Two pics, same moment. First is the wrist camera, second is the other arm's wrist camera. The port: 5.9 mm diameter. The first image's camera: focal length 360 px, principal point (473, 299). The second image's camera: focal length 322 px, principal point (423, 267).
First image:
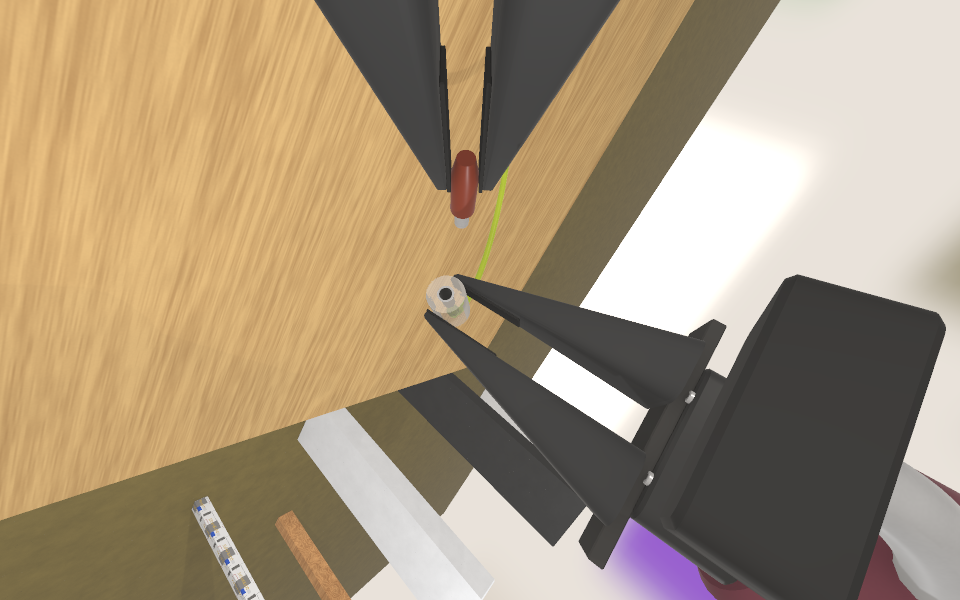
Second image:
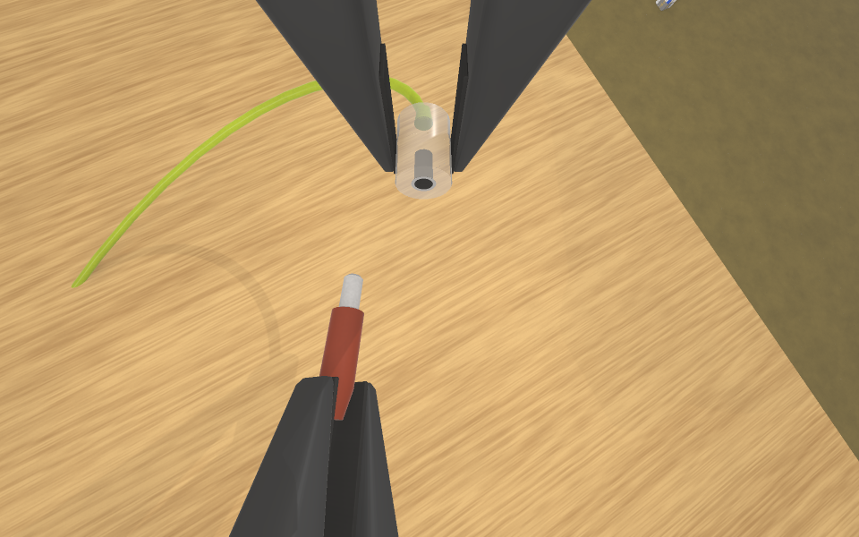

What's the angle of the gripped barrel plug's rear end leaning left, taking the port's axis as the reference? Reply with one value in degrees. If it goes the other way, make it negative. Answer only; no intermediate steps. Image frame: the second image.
4
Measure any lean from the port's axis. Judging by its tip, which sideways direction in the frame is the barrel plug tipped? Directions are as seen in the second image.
Right
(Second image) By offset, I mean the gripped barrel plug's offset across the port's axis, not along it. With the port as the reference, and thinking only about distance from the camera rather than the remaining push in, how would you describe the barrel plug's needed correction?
Closer to the camera
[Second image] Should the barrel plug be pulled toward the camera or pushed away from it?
pulled
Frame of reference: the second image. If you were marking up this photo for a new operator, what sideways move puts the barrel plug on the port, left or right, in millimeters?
Right, 19.9 mm
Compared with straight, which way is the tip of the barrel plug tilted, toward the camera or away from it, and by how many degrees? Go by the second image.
Away from the camera, 8°
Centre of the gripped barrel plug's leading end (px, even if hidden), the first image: (461, 223)
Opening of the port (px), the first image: (445, 293)
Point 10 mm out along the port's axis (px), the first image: (442, 285)
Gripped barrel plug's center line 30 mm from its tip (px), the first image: (464, 174)
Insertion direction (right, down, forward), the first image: [0.08, 0.34, 0.94]
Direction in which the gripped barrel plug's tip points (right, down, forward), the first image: [-0.07, 0.29, 0.95]
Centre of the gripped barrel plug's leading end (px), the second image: (354, 276)
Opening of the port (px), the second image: (423, 184)
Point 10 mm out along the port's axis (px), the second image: (423, 211)
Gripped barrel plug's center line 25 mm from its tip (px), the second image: (339, 364)
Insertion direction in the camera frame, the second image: [0.00, -0.94, 0.33]
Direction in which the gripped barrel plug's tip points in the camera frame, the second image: [0.05, -0.88, 0.47]
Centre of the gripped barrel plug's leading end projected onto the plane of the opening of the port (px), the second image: (360, 186)
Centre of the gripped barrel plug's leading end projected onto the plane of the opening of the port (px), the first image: (468, 258)
